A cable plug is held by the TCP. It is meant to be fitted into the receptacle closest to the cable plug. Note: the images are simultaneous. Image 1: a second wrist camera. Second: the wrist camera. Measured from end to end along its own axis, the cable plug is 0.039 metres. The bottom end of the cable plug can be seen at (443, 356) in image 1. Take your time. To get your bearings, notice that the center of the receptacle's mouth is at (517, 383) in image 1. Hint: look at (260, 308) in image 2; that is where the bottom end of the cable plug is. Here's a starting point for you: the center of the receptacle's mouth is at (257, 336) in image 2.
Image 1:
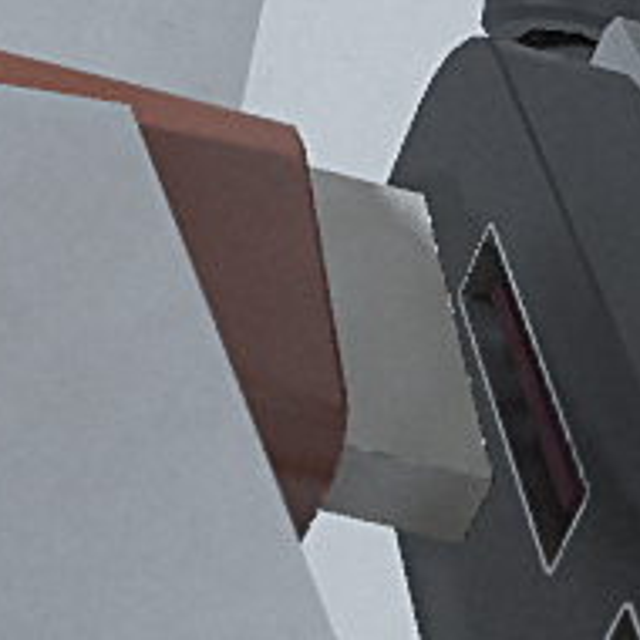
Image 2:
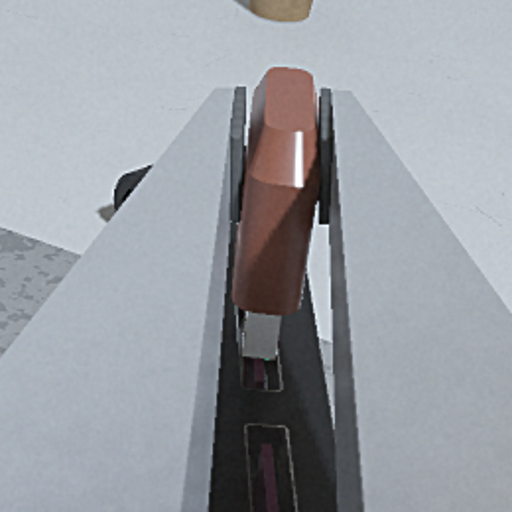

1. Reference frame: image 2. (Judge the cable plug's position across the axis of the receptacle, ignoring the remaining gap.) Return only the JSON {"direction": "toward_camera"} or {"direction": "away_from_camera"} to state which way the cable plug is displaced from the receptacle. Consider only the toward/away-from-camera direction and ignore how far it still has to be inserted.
{"direction": "away_from_camera"}
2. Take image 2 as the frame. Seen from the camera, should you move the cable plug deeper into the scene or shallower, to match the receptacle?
Shallower
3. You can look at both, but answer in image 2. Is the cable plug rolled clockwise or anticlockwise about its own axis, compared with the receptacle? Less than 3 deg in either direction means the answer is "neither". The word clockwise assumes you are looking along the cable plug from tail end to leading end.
clockwise
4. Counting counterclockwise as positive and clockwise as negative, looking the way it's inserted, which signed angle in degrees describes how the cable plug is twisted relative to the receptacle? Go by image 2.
-4.8°
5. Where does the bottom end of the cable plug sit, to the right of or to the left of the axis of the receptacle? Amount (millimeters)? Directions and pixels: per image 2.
0 mm
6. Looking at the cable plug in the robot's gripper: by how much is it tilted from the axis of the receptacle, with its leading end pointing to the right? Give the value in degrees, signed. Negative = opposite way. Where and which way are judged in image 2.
0.4
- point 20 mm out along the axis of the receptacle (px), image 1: (229, 309)
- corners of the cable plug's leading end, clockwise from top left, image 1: (426, 193), (496, 481), (463, 547), (399, 252)
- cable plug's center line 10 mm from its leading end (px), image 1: (299, 320)
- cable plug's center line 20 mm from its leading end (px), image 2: (274, 206)
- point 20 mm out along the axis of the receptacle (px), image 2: (271, 235)
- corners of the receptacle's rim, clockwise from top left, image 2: (235, 288), (269, 290), (281, 390), (243, 388)
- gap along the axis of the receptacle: 5 mm
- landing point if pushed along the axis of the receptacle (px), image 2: (256, 333)
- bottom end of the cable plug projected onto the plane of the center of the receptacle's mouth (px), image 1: (515, 374)
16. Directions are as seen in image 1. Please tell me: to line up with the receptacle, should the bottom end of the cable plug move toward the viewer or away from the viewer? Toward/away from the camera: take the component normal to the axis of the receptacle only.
toward
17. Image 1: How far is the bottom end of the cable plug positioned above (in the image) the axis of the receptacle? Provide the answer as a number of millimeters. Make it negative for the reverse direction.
1
